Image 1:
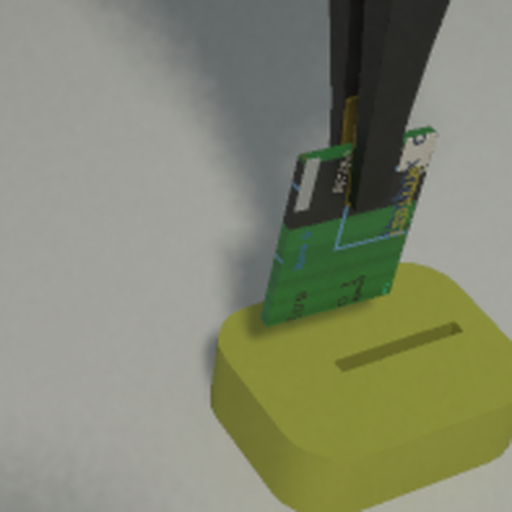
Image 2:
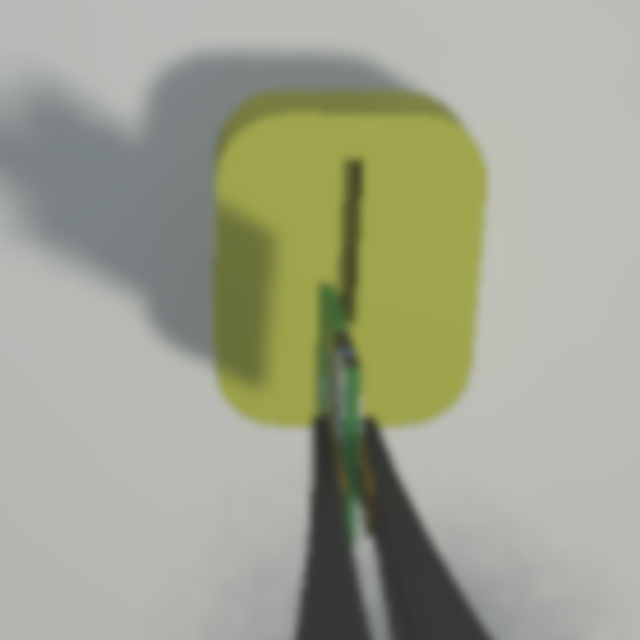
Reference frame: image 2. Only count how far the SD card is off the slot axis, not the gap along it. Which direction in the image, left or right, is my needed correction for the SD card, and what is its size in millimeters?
Right, 7.8 mm
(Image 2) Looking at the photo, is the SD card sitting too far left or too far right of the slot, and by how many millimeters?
Too far left, 7.8 mm
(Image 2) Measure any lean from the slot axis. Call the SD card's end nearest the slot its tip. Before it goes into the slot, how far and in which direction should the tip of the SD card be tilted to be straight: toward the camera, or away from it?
4° toward the camera
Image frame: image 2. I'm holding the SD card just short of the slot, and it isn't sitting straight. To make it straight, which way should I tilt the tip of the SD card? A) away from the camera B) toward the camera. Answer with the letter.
B
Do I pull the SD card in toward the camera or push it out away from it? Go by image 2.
Pull it in toward the camera, 12.3 mm.
